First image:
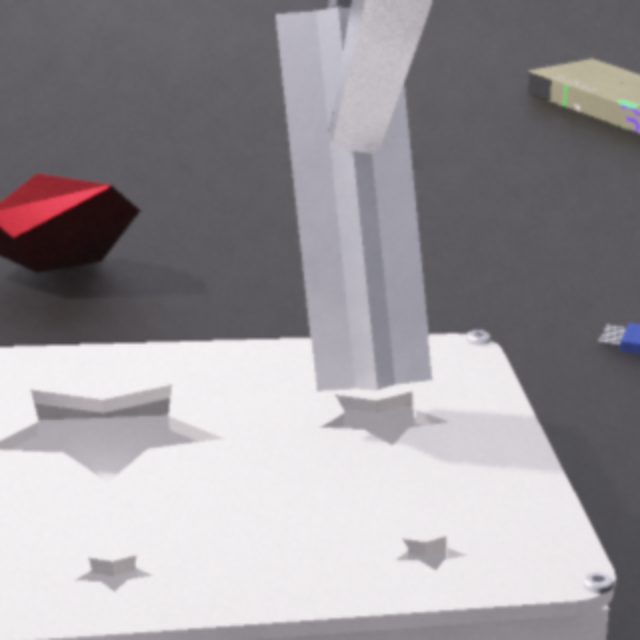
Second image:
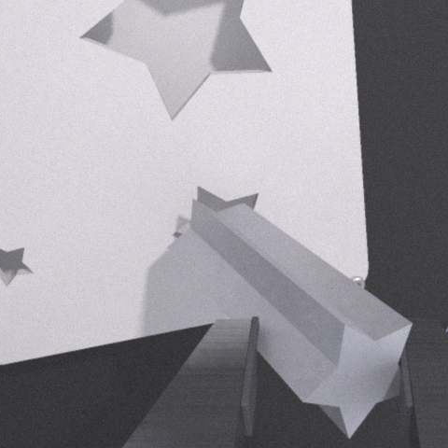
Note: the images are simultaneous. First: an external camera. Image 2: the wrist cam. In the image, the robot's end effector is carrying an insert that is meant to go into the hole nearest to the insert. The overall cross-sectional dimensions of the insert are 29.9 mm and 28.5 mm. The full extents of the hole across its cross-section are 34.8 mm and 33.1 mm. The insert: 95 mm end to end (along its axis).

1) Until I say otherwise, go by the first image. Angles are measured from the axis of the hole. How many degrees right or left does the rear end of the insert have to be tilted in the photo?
7° right.
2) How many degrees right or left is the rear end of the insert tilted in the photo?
7° left.
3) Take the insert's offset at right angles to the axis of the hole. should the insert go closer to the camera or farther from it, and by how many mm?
farther from the camera, 4.3 mm
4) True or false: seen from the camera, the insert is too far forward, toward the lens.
True
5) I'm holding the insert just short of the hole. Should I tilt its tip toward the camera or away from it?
Away from the camera.
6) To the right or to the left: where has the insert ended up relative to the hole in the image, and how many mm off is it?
To the left, 2.2 mm
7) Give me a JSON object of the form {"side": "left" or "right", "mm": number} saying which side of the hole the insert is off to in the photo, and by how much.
{"side": "left", "mm": 2.2}
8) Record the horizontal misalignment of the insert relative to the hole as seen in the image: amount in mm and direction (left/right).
2.2 mm left
